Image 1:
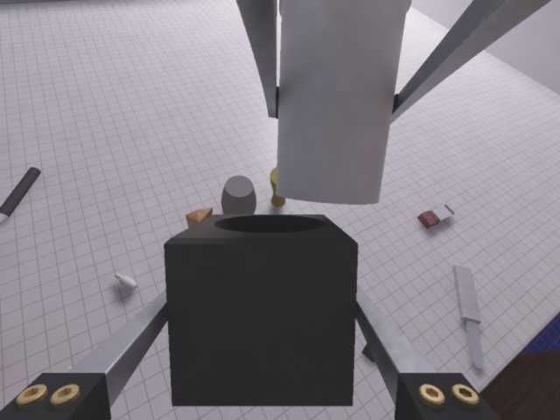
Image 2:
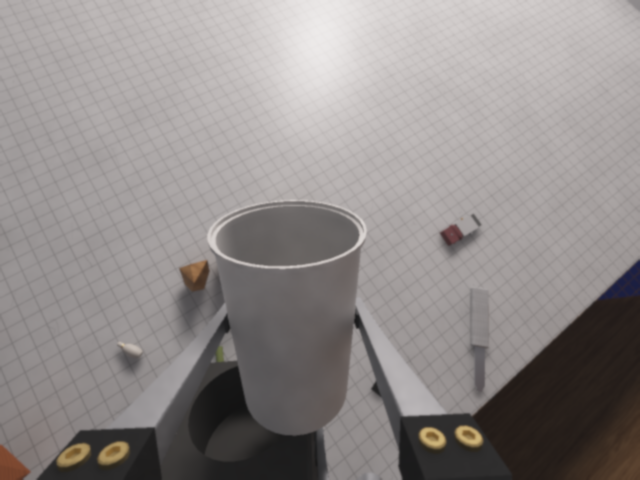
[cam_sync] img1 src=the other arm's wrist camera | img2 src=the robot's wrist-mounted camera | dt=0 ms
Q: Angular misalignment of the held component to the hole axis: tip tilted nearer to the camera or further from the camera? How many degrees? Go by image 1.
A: further, 2°
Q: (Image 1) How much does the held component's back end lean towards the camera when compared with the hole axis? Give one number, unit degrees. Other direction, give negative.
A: 2
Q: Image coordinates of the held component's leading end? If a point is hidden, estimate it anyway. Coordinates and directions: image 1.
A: (325, 197)
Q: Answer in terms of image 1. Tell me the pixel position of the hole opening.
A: (269, 222)
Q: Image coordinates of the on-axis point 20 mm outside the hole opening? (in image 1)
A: (269, 185)
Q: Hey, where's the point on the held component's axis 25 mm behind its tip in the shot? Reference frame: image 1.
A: (329, 150)
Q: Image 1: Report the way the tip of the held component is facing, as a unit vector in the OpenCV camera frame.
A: [-0.06, 0.99, 0.16]
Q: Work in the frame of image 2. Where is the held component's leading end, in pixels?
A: (296, 384)
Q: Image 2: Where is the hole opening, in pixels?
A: (244, 404)
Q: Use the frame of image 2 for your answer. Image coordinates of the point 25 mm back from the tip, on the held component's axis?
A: (295, 350)
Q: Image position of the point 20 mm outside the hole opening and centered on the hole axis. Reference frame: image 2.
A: (238, 378)
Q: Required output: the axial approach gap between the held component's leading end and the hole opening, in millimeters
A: 13.9 mm
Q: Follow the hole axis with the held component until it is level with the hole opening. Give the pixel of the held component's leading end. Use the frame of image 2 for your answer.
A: (299, 401)
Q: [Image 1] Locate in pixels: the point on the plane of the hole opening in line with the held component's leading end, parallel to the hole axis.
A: (325, 222)
